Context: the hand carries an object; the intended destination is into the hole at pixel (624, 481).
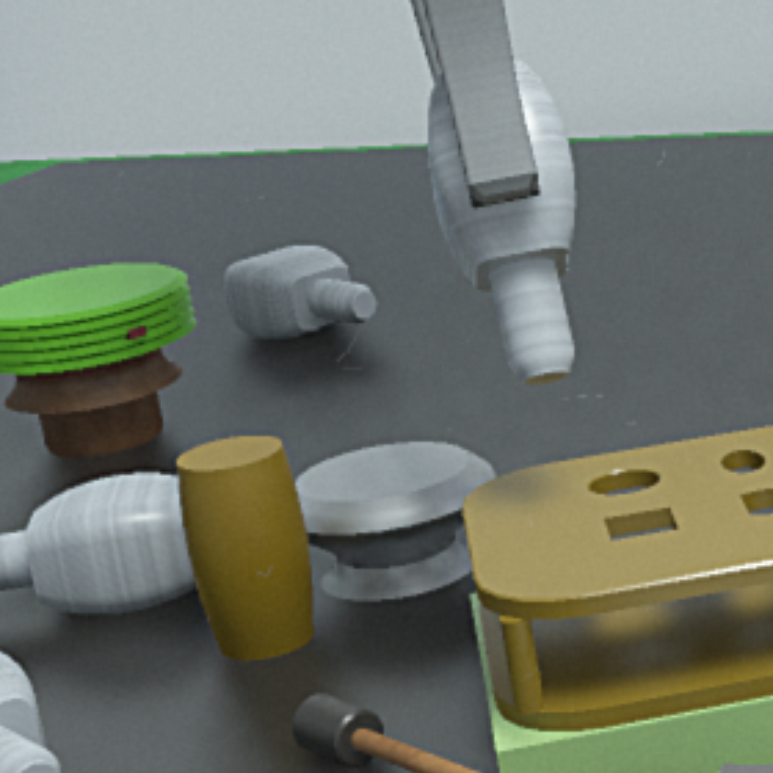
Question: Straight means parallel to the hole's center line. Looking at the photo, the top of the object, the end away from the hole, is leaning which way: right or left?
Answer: left
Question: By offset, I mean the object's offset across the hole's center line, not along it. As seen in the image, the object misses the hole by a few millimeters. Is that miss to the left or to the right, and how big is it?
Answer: To the left, 11.2 mm
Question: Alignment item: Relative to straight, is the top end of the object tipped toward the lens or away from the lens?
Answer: The top end is tipped 29° away from the lens.
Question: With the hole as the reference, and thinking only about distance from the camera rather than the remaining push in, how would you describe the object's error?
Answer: Closer to the camera than the target
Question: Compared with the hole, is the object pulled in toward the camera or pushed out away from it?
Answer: Pulled in
